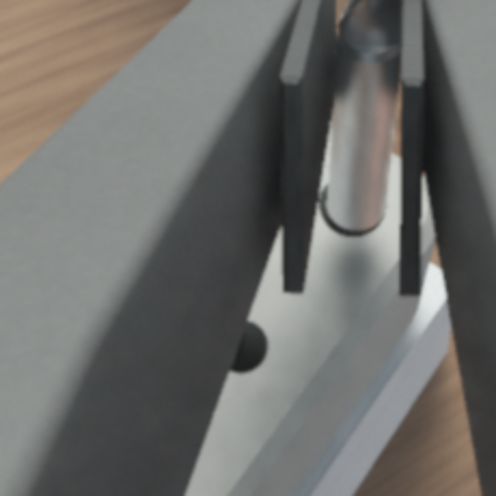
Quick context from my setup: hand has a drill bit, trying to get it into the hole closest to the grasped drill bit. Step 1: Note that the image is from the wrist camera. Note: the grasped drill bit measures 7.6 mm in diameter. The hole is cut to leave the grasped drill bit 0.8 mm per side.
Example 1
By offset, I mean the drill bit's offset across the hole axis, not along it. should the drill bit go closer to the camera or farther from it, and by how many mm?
farther from the camera, 3.1 mm
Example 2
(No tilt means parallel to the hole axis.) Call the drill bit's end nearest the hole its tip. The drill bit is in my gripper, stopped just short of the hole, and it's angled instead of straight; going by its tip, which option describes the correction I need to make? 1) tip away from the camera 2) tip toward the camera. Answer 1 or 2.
1
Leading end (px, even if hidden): (356, 208)
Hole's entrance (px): (352, 204)
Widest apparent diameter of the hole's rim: 68 px
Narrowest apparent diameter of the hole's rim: 65 px
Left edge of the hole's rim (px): (318, 200)
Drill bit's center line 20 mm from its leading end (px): (365, 101)
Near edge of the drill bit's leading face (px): (354, 228)
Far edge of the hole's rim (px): (355, 172)
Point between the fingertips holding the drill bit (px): (369, 16)
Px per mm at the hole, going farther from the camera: 7.2
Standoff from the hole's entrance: 6.0 mm
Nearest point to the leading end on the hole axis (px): (354, 185)
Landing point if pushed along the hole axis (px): (354, 227)
